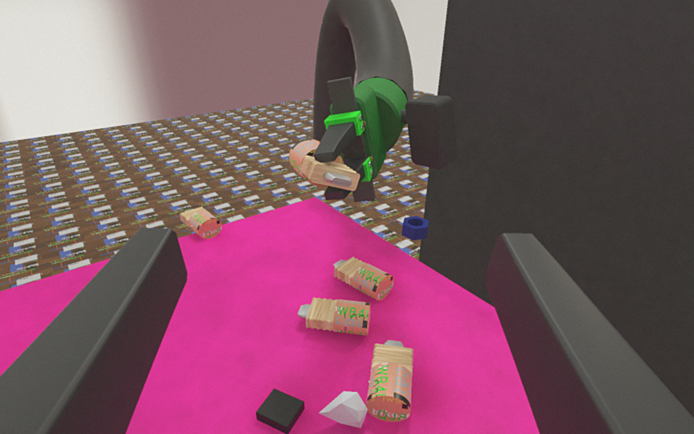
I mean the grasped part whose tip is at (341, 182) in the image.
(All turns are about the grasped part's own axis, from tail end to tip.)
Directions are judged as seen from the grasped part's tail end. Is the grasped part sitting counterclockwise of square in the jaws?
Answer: yes
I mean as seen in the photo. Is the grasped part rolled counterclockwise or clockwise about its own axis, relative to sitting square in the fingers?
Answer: clockwise
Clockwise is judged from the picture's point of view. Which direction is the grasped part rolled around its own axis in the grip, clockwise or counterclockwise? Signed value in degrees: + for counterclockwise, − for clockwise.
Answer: -32
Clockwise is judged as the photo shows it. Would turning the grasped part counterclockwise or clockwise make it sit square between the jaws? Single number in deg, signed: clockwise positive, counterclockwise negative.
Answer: -32
